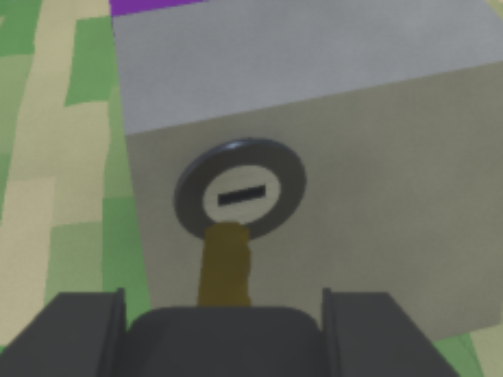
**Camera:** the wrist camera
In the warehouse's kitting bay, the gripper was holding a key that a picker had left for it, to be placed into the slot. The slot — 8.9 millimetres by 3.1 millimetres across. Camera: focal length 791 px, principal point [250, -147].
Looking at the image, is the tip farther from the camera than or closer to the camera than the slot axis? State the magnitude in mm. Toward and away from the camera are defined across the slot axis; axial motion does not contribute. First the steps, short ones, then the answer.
Tip at [229, 228], slot at [241, 195]
Gap along the axis ≈ 3.4 mm
Pushed straight in, it lands at [225, 212]
Its miss has a component of 11.8 px farther from the camera
Scale that way ≈ 3.96 px/mm
Offset = 11.8 / 3.96 = 3.0 mm
So: farther, 3.0 mm

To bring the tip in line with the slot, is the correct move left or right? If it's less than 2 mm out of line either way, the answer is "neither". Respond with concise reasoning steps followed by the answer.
Tip at [229, 228], slot at [241, 195]
Gap along the axis ≈ 3.4 mm
Pushed straight in, it lands at [225, 212]
Its miss has a component of 19.9 px left
Scale that way ≈ 5.57 px/mm
Offset = 19.9 / 5.57 = 3.6 mm
So: right

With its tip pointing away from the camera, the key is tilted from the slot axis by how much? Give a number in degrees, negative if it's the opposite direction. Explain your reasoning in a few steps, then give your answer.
If it were straight, the key would be seen about 50° from end-on
It's seen about 23° from end-on
Its tail end leans 50 - 23 = 27° closer to the camera, so its tip points farther from the camera
So: 27

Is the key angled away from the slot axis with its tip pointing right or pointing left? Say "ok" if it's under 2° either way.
right

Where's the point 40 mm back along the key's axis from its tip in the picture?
[222, 363]

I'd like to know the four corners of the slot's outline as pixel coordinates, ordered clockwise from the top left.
[217, 194], [265, 184], [266, 196], [218, 207]
